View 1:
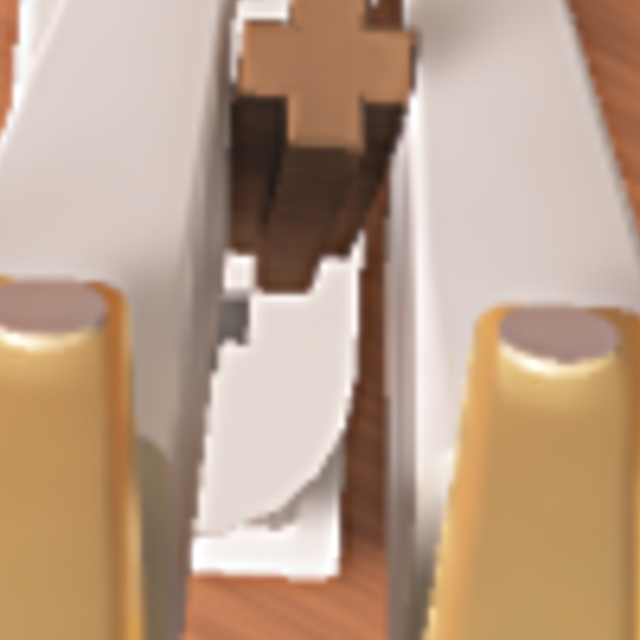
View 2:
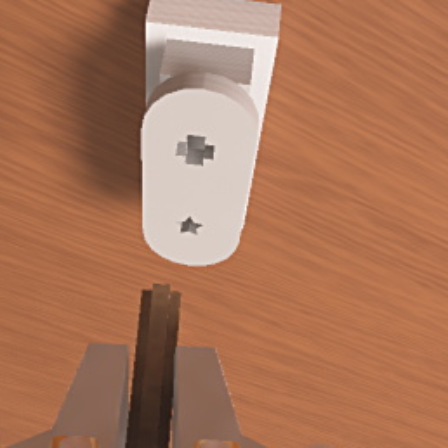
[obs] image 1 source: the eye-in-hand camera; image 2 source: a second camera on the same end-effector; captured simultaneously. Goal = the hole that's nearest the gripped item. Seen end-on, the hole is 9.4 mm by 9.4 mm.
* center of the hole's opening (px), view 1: (196, 313)
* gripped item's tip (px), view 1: (283, 229)
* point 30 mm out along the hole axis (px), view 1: (227, 252)
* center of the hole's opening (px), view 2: (194, 150)
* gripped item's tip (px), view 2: (161, 294)
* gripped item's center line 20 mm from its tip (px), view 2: (154, 375)
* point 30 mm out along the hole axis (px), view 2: (180, 247)
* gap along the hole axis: 4.36 cm
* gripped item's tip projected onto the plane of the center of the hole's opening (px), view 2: (184, 147)
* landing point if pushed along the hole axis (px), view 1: (227, 322)
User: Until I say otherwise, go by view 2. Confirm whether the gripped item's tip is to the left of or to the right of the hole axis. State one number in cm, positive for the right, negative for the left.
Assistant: -0.25
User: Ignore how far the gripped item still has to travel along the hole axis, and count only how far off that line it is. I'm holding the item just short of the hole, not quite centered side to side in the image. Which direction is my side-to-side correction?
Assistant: Rightward.
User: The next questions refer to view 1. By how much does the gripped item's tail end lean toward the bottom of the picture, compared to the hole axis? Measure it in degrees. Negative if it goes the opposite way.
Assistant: -1
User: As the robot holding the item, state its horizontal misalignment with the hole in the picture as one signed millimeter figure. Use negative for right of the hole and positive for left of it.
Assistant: -2.5 mm
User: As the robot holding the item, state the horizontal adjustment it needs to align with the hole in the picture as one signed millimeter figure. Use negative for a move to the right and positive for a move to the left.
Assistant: +2.5 mm
